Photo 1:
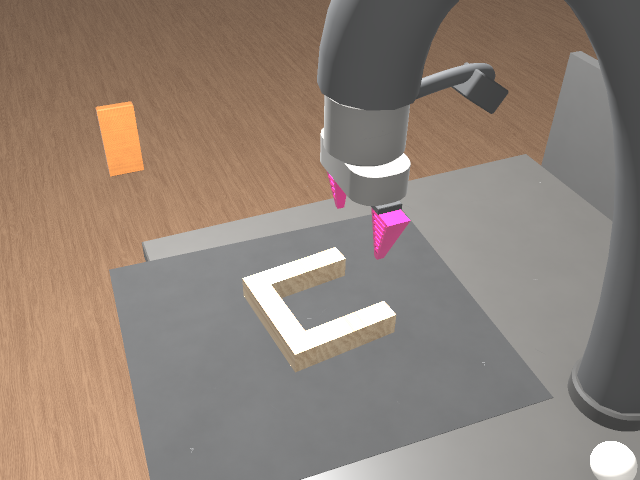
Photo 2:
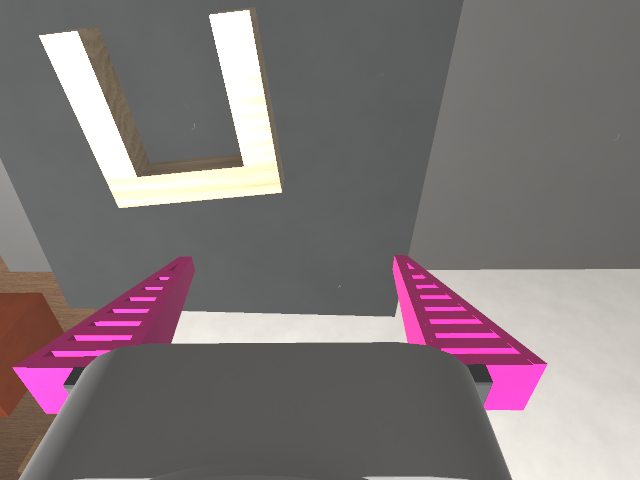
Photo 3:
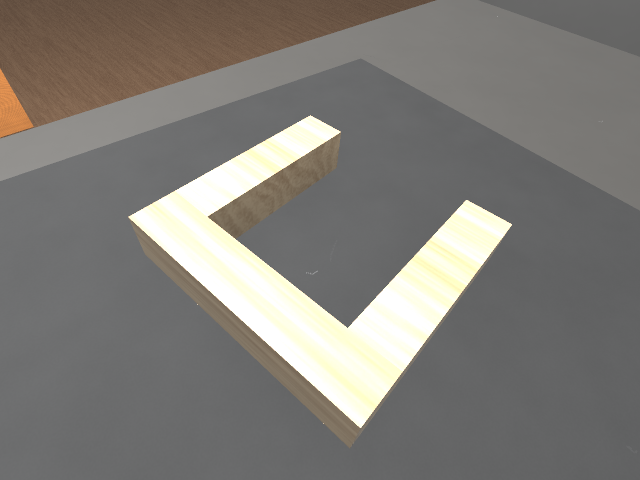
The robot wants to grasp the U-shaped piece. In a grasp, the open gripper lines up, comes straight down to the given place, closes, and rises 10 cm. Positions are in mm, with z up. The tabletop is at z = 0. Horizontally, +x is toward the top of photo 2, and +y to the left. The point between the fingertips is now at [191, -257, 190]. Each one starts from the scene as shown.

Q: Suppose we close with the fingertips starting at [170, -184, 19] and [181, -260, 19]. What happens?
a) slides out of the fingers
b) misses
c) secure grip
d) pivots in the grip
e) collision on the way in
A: c

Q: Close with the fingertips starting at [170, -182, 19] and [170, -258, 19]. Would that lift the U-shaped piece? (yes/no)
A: yes

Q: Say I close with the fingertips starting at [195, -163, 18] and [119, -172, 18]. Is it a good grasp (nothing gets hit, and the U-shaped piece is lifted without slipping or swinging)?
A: Yes.

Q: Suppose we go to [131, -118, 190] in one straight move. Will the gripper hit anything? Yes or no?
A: No

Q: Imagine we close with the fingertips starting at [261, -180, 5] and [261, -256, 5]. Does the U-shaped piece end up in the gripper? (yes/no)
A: yes

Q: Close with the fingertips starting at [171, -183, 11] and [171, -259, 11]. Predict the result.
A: It's held firmly, and lifts cleanly.

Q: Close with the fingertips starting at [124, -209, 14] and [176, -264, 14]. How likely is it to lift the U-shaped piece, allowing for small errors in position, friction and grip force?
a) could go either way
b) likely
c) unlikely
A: c

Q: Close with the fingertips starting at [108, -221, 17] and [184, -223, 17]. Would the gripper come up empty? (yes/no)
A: yes

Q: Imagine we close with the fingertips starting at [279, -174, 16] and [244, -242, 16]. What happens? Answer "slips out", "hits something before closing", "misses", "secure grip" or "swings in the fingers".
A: slips out

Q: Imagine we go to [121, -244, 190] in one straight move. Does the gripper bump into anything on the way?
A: No
